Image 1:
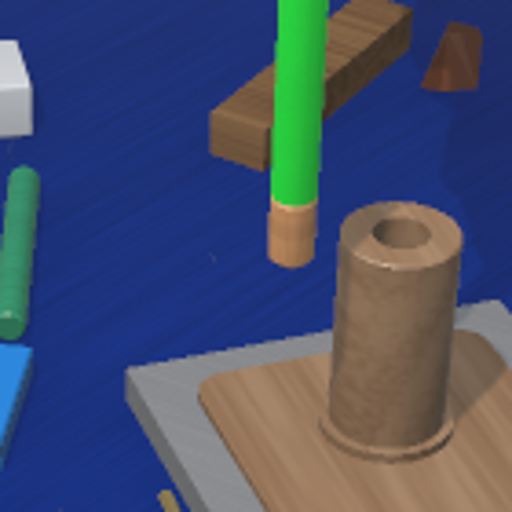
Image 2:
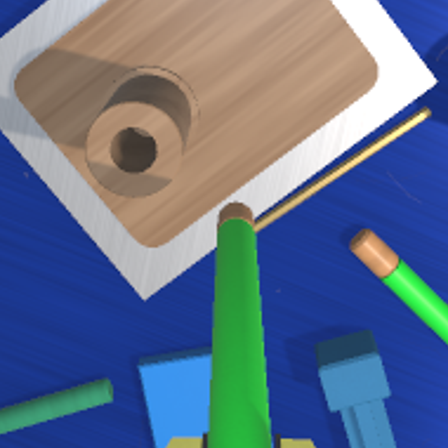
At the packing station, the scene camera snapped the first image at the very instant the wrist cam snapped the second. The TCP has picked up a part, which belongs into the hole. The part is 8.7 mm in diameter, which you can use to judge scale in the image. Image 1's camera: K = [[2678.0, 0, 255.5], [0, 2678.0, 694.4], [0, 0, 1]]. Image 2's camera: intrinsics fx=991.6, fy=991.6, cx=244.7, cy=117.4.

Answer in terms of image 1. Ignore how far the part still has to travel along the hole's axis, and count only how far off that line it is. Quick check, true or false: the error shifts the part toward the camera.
True
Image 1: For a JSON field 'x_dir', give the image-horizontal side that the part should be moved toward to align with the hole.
right
